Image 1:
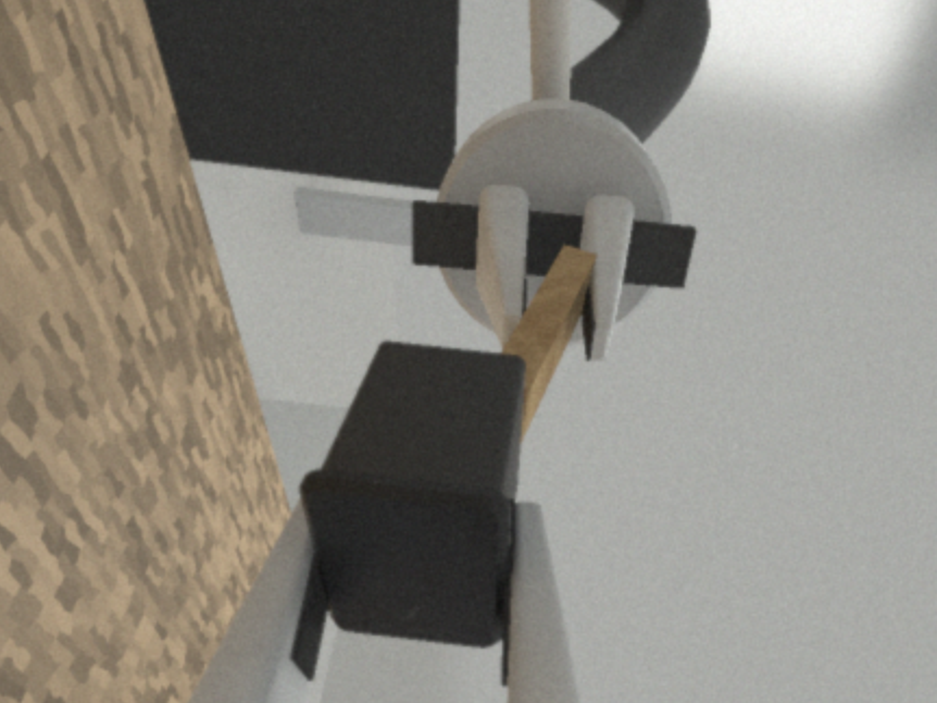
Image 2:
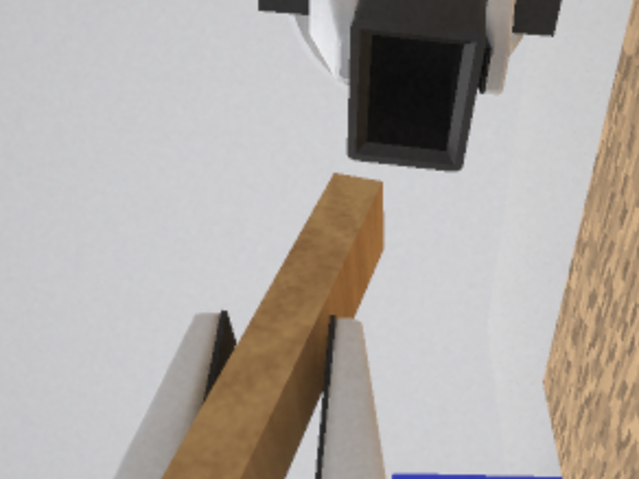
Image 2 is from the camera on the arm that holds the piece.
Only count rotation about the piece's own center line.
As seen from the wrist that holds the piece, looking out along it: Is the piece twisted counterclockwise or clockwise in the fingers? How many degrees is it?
3° counterclockwise

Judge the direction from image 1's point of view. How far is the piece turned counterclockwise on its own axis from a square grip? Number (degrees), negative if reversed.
-3
